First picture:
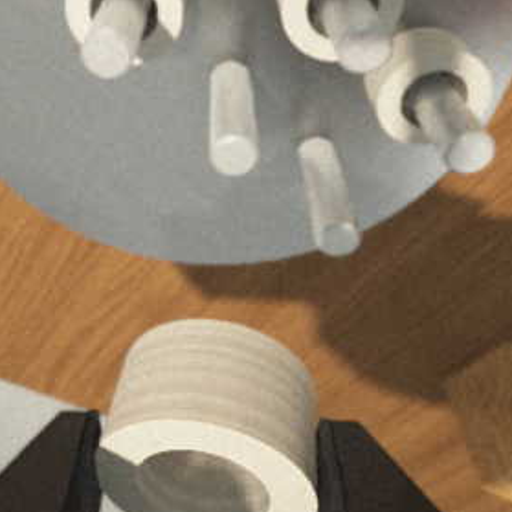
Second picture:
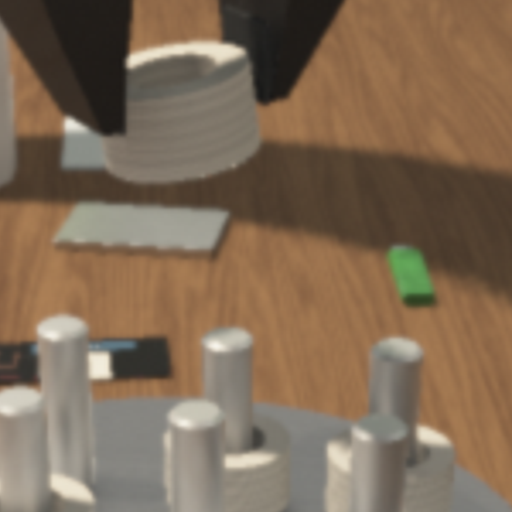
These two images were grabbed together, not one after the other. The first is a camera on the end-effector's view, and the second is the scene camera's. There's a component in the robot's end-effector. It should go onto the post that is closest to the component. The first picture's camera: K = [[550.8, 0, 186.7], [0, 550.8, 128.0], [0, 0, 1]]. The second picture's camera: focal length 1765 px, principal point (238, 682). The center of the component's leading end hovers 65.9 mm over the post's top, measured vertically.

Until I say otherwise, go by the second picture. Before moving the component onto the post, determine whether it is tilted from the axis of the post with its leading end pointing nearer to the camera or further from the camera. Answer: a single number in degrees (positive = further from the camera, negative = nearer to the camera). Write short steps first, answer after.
If it were straight, the component would be seen about 72° from end-on
It's seen about 70° from end-on
Its back end leans 72 - 70 = 2° nearer to the camera, so its leading end points further from the camera
Answer: 2

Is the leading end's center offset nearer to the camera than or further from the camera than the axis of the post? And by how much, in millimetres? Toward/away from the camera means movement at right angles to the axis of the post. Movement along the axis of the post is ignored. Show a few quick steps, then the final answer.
The second picture: leading end at (183, 152), post at (196, 410)
The first picture: leading end at (217, 385), post at (234, 158)
Let g be the gap along the axis, d the offset away from the second picture's camera, and s the offset to the right in the second picture
s ≈ -2.1 mm
In the second picture it looks 56.6 mm out along the axis: 0.9 g + 0.44 d = 56.6
In the first picture it looks 41.1 mm out along the axis: 0.58 g - 0.65 d + 0.48 s = 41.1
Solving: g = 65.8 mm, d = -6.0 mm
Answer: 6.0 mm nearer

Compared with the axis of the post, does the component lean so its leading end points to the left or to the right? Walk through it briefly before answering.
Leading end at (183, 152)
10 mm back along its center line: (175, 108)
If it were straight, that would be at (182, 107)
The difference has a component of 6.7 px to the left
At about 4.59 px/mm, that's 6.7 / 4.59 = 1.5 mm
Its back end leans asin(1.5 / 10) = 9° that way, so its leading end points to the right
Answer: right

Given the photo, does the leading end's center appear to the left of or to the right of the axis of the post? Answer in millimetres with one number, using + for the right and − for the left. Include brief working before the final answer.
Leading end at (183, 152), post at (196, 410)
Gap along the axis ≈ 65.9 mm
Pushed straight on, it lands at (188, 421)
Its miss has a component of 8.6 px to the left
Scale that way ≈ 4.1 px/mm
Offset = 8.6 / 4.1 = 2.1 mm
Answer: -2.1

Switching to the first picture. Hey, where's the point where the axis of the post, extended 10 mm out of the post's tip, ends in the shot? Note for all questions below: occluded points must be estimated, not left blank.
(235, 180)

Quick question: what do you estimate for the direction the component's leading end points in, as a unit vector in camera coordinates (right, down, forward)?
[0.18, -0.49, 0.85]

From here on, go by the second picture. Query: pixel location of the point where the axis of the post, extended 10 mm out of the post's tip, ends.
(196, 373)

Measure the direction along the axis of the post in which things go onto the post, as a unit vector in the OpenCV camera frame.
[0.00, 0.82, 0.57]

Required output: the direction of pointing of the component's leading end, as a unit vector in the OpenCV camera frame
[0.14, 0.79, 0.59]

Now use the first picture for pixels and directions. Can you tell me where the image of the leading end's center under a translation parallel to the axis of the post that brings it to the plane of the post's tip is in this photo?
(217, 168)

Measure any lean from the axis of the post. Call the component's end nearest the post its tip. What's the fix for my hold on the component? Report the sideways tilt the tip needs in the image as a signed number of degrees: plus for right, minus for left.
-8°

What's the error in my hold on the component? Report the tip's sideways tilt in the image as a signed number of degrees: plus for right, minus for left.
8°

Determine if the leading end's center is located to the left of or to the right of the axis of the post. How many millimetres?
4.9 mm left

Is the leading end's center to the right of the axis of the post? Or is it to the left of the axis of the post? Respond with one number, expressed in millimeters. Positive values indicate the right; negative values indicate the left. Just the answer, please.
-4.9
